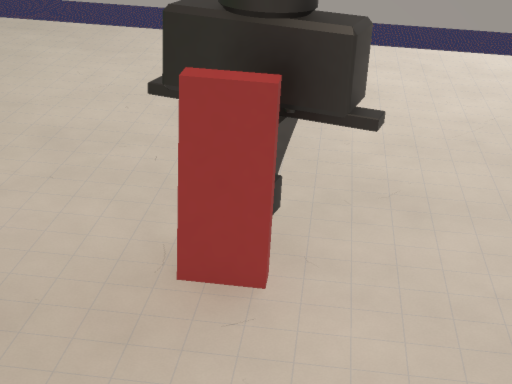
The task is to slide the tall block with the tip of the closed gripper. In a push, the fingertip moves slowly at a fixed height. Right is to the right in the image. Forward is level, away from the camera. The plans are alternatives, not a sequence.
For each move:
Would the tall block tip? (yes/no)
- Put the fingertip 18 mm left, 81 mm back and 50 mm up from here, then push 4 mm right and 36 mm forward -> yes
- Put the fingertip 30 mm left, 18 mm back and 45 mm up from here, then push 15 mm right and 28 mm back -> yes
